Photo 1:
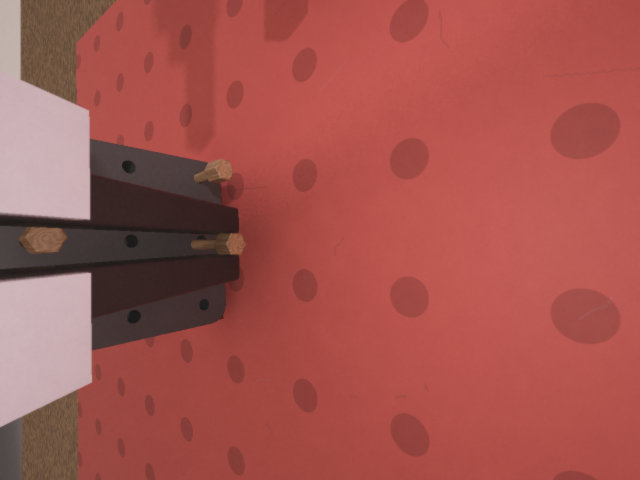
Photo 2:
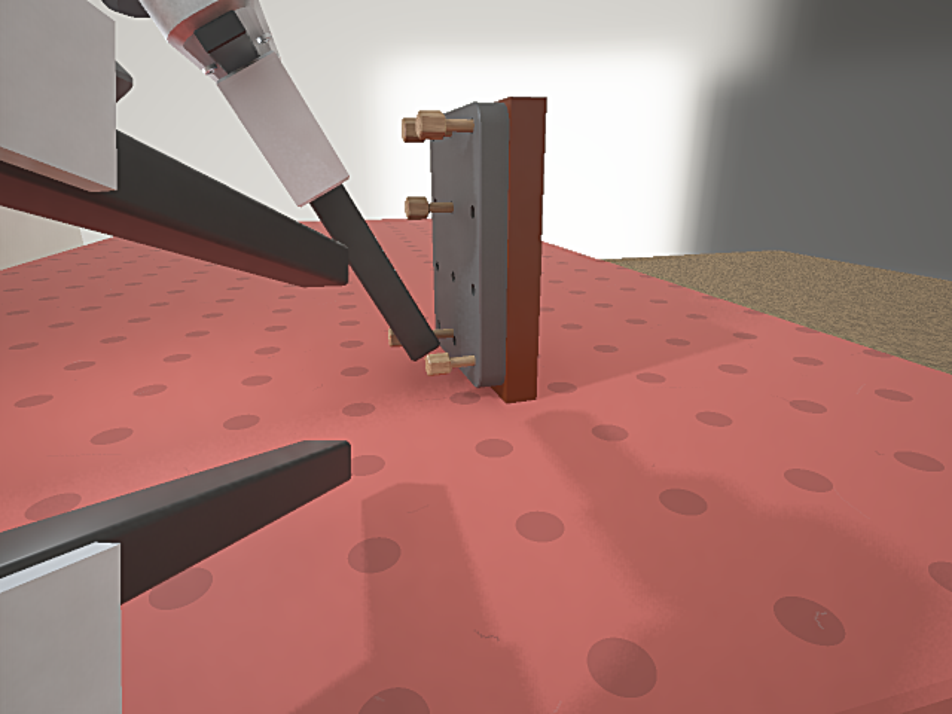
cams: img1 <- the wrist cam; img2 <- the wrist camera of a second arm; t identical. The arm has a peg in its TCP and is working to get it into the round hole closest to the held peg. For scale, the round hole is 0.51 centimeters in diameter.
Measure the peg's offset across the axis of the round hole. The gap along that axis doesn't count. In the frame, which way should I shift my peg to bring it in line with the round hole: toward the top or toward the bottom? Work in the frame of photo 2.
bottom
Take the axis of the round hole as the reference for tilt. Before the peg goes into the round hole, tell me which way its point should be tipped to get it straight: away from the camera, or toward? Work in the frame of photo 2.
Away
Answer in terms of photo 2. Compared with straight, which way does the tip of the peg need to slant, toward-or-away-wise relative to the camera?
Away from the camera
